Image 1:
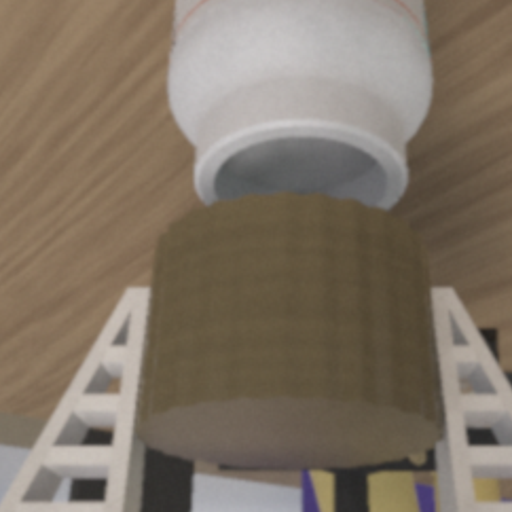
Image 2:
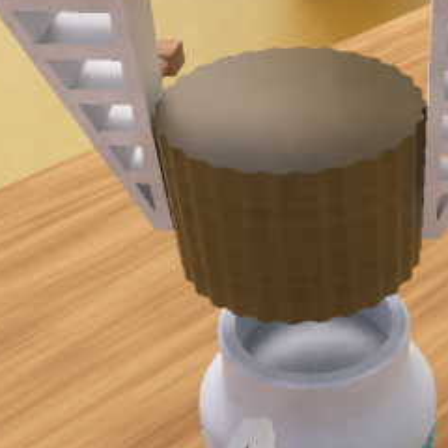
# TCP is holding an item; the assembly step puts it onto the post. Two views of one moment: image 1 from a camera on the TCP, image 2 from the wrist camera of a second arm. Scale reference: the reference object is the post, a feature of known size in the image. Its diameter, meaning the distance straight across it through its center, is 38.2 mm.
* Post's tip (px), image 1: (300, 188)
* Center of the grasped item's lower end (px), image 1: (291, 263)
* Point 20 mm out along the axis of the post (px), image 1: (301, 289)
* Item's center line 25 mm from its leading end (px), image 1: (289, 412)
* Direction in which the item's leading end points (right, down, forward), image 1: [0.01, -0.88, 0.48]
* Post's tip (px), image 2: (314, 319)
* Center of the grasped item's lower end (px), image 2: (302, 246)
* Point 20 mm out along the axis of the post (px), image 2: (309, 236)
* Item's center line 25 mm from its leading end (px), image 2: (292, 125)
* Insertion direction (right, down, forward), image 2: [-0.01, 0.74, 0.68]
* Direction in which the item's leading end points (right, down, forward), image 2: [0.00, 0.74, 0.68]
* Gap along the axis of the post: 16 mm
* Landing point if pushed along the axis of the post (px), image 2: (306, 312)
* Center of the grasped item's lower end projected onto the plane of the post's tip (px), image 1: (290, 181)
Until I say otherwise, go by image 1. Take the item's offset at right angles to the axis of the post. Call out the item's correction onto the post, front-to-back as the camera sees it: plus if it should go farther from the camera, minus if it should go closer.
+2 mm
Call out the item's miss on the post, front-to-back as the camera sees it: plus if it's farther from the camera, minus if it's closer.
-2 mm
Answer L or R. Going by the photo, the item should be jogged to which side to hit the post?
R
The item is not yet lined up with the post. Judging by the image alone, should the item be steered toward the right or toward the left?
Toward the right
